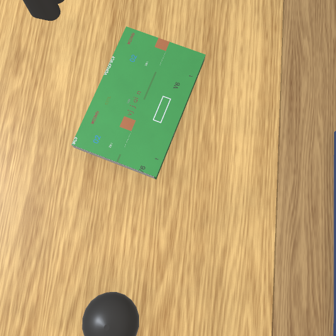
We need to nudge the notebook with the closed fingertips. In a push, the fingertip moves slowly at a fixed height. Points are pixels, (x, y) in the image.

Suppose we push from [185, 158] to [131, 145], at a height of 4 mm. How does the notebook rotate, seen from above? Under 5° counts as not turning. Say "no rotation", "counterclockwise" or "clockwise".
clockwise
